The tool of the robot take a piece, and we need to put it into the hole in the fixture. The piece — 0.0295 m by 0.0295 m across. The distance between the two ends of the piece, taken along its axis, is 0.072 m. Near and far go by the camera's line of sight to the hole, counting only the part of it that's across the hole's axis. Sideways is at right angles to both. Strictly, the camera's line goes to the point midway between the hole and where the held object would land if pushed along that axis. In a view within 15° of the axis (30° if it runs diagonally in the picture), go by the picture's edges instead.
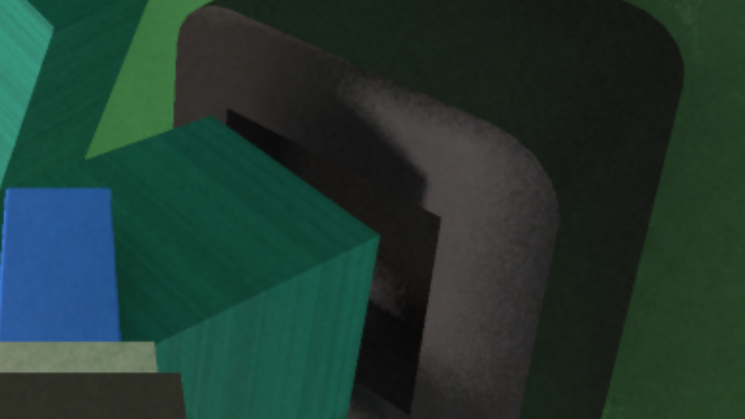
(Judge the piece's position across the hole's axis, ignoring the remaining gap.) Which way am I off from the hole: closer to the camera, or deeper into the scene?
Closer to the camera.
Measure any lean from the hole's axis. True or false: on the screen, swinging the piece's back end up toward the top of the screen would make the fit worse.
True
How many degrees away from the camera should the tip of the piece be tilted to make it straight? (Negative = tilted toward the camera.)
2°
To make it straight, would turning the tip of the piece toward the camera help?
No
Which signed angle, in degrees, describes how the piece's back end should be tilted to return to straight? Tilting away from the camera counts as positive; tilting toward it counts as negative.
-2°
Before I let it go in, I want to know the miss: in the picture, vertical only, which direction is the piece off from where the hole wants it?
Up
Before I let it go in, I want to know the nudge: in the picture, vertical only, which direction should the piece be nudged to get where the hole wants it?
Down
